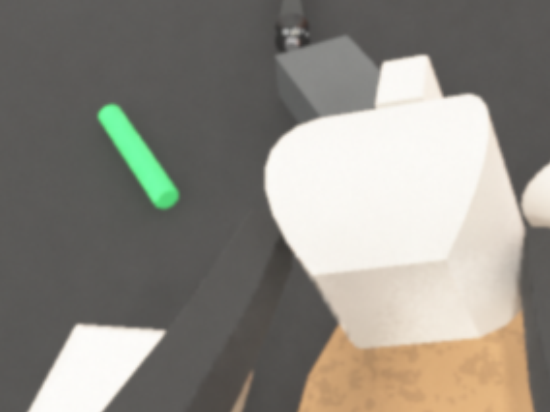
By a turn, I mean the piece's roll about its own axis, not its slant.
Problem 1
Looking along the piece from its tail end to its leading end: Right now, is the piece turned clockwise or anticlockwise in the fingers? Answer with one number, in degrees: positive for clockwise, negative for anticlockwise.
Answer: -17
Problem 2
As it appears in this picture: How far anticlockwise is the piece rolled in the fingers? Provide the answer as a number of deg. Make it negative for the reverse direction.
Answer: 17
